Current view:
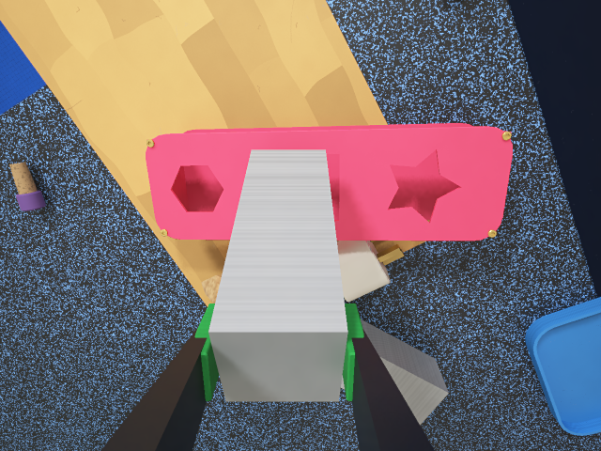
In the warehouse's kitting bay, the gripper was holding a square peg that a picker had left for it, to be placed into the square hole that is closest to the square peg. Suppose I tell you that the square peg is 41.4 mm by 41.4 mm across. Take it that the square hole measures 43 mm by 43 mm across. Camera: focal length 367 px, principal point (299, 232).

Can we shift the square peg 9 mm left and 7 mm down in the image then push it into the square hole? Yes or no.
No. That move goes the wrong way. Swing the square peg's rear end 4.7° left and 19.6° up in the image, pivoting on its tip. Roll it 2.5° counterclockwise, as seen from its rear end. Shift the square peg 9 mm right and 7 mm down in the image. Then guide it straight in.
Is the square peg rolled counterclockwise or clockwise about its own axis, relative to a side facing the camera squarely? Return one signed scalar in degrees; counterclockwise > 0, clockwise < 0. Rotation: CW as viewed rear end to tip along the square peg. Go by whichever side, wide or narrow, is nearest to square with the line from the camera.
3.3
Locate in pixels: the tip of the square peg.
(289, 182)
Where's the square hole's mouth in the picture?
(305, 188)
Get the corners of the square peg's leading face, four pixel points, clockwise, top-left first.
(251, 149), (325, 149), (322, 210), (256, 210)
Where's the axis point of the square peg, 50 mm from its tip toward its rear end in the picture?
(286, 234)
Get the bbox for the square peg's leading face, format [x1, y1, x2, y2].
[251, 149, 325, 210]
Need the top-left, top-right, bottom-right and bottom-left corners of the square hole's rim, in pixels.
(270, 155), (339, 153), (339, 220), (274, 220)
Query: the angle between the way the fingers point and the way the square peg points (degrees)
19.7°
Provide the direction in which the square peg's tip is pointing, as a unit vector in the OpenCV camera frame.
[0.00, -0.62, 0.78]
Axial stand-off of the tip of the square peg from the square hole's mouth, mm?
Can't tell exactly when looking along the axis: roughly 3 to 28 mm. A look from the side would settle it.
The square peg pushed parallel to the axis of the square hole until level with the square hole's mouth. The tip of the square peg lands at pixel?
(292, 176)
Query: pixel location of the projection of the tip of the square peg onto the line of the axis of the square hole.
(303, 194)
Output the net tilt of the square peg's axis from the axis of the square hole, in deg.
20.2°
